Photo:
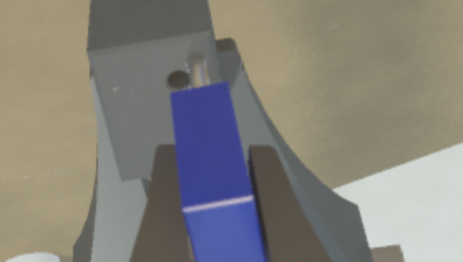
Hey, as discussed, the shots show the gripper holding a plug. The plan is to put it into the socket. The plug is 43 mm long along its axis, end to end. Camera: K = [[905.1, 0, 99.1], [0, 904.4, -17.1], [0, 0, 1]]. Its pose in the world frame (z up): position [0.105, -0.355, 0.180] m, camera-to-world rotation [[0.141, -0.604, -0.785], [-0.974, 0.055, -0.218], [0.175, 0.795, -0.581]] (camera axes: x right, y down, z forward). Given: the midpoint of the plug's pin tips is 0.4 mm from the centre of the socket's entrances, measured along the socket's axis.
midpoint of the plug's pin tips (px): [200, 79]
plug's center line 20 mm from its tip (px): [211, 149]
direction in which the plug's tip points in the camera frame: [0.01, -0.43, 0.90]
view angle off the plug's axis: 32.0°
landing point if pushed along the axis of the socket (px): [199, 78]
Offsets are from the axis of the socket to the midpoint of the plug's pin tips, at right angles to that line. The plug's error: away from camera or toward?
Toward the camera.
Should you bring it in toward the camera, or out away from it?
Out away from it
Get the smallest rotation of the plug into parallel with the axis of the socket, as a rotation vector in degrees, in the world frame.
[0, -3, 1]
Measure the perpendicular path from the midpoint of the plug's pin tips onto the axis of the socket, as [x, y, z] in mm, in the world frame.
[-4.6, 2.4, 1.4]
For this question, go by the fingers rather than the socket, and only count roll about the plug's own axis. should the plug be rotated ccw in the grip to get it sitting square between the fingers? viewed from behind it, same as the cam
no
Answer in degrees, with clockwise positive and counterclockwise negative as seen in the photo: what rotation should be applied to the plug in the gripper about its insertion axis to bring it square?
+12.7°
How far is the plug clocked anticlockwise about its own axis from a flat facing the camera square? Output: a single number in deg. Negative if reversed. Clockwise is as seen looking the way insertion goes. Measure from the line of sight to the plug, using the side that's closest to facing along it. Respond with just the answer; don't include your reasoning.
2.7
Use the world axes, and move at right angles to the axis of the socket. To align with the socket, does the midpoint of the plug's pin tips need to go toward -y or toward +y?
+y
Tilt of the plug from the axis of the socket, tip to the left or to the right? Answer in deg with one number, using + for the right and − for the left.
-1.4
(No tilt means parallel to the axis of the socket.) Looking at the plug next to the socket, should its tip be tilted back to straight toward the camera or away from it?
Its tip should be tilted back toward the camera.
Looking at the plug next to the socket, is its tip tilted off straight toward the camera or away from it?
Its tip is tilted off away from the camera.
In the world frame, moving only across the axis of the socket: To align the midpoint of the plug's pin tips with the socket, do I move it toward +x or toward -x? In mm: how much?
4.6 mm -x
